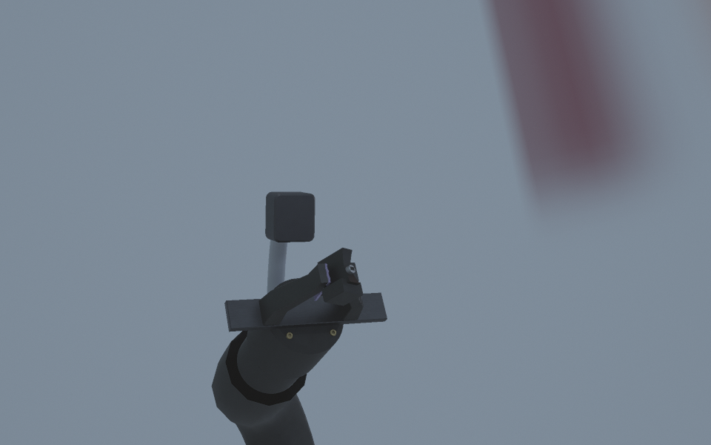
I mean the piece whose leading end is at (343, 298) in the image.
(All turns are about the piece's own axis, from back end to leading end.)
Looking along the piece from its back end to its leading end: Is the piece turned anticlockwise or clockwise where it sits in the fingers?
Anticlockwise
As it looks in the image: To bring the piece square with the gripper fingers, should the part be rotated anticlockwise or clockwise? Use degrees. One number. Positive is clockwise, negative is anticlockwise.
-26
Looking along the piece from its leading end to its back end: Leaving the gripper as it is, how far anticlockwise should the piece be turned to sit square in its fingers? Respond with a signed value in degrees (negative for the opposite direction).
26
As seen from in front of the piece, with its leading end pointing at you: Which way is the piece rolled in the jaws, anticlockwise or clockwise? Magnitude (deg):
Clockwise, 26°
